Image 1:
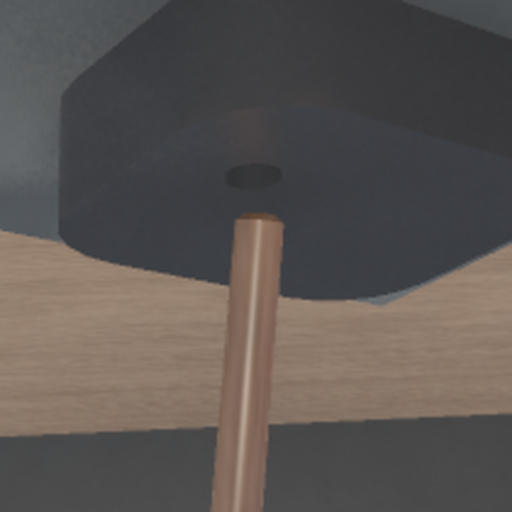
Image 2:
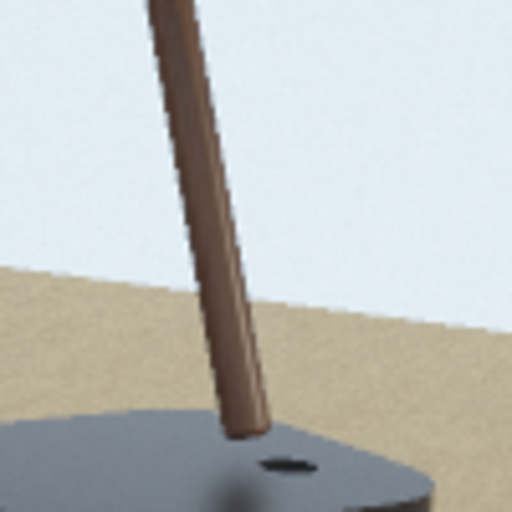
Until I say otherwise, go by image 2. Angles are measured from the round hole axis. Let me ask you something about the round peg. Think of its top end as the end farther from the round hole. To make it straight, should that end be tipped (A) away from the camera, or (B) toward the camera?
B

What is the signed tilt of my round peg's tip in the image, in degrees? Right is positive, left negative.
15°

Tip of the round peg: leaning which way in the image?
Right

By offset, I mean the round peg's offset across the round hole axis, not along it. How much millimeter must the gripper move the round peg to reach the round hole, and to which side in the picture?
4.2 mm to the right
